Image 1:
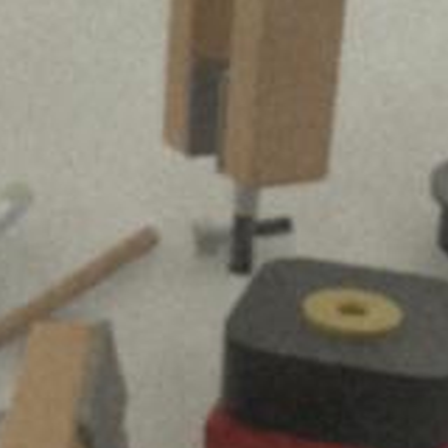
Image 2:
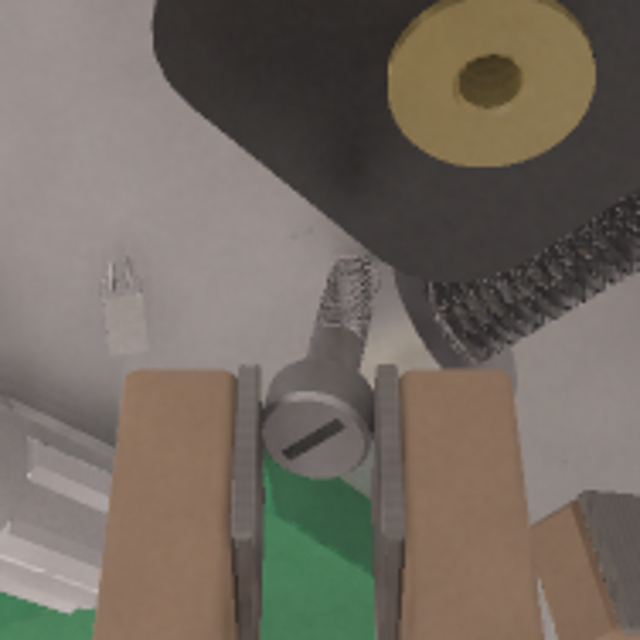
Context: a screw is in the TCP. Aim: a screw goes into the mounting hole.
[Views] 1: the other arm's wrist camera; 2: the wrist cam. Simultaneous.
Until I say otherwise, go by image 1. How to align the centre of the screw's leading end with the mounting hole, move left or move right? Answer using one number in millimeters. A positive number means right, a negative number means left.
+26
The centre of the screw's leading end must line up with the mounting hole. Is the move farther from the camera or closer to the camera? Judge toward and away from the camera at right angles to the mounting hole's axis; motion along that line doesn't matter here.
Farther
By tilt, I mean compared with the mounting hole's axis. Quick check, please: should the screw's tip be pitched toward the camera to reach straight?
No
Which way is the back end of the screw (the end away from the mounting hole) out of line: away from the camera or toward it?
Away from the camera
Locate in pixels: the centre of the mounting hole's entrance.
[352, 308]
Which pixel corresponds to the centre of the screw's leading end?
[239, 274]
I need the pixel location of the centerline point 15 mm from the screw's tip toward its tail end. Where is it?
[245, 206]
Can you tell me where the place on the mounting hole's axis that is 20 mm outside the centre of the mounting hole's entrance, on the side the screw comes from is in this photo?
[362, 224]
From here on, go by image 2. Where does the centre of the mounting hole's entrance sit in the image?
[491, 85]
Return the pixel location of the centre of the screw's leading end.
[355, 275]
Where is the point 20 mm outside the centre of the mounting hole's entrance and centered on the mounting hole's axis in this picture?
[508, 207]
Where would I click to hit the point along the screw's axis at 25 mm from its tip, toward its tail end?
[319, 416]
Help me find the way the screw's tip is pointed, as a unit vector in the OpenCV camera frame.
[0.17, -0.61, 0.77]
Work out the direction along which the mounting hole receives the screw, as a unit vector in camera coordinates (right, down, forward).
[0.01, -0.71, 0.70]
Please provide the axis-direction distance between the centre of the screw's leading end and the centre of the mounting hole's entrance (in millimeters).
6 mm
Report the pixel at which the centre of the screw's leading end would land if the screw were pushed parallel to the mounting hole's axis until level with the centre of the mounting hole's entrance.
[354, 237]
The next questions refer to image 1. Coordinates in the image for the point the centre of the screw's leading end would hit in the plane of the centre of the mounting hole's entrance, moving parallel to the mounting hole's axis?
[237, 301]
